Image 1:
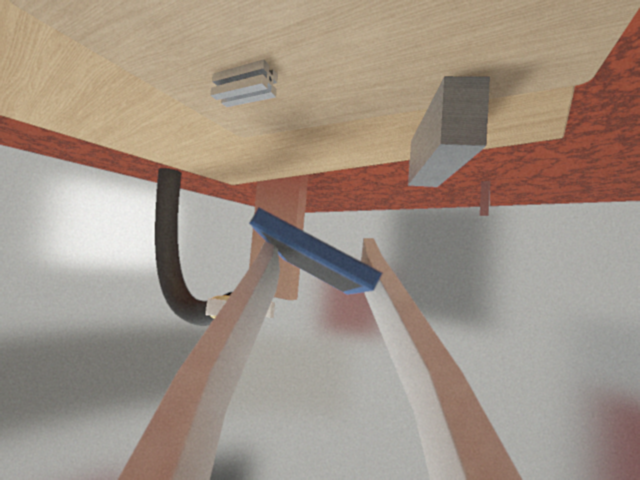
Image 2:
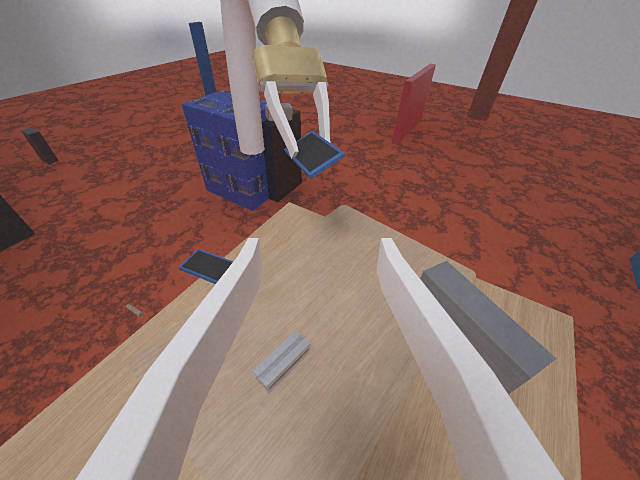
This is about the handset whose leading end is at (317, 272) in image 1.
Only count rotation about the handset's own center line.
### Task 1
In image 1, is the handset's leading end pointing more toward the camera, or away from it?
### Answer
away
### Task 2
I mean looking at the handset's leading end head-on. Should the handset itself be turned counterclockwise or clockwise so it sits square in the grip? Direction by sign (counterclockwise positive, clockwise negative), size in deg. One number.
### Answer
-28
